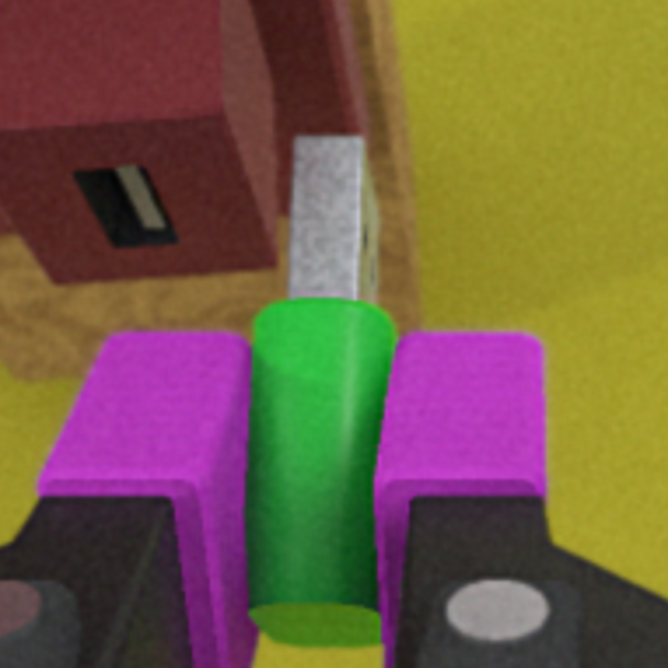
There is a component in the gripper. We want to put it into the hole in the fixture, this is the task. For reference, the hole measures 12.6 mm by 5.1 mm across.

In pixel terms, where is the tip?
(338, 177)
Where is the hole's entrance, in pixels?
(128, 209)
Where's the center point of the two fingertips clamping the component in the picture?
(332, 465)
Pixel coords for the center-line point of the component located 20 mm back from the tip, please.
(328, 459)
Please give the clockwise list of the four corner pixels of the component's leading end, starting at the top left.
(293, 134), (363, 134), (379, 215), (316, 215)
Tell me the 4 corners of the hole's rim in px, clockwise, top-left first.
(68, 170), (145, 165), (182, 244), (113, 249)
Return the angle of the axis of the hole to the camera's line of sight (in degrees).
64
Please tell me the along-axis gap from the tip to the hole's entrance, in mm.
1
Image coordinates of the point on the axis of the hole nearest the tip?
(128, 224)
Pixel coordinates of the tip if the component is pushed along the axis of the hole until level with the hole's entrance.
(338, 161)
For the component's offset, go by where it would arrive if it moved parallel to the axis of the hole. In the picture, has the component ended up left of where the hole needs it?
No
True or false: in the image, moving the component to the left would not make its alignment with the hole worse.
True
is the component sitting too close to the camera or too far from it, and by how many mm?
too close to the camera, 7 mm
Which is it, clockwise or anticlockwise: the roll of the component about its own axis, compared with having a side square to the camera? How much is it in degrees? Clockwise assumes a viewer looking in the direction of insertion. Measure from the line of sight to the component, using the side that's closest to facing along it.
7° anticlockwise
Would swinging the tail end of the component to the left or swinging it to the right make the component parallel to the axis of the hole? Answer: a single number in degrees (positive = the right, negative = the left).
4
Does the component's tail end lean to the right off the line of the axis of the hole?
no
